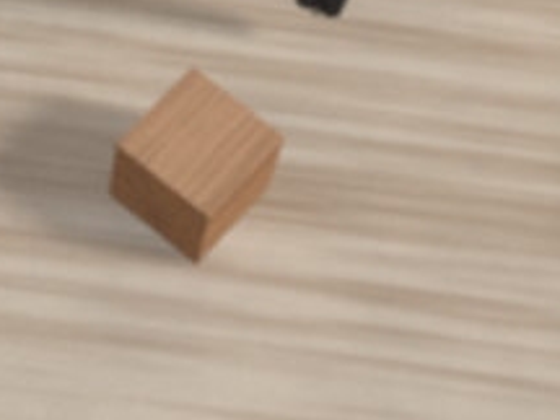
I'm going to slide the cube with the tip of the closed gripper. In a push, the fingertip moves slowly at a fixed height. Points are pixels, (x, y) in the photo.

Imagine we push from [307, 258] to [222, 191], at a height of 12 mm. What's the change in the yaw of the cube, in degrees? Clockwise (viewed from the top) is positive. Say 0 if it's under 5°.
0
